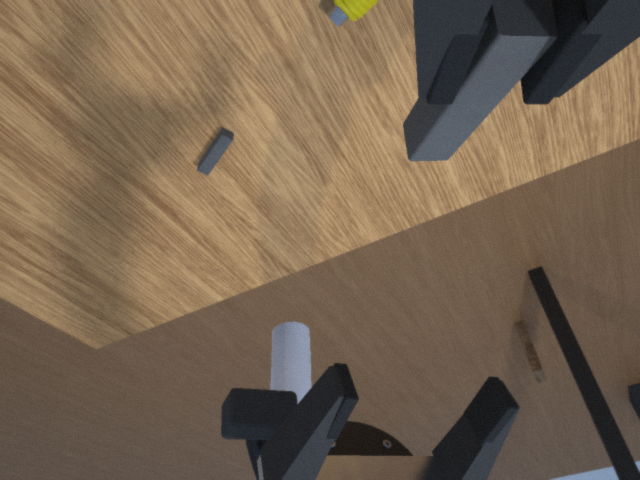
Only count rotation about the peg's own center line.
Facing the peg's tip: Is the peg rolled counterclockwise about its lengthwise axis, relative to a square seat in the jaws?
No
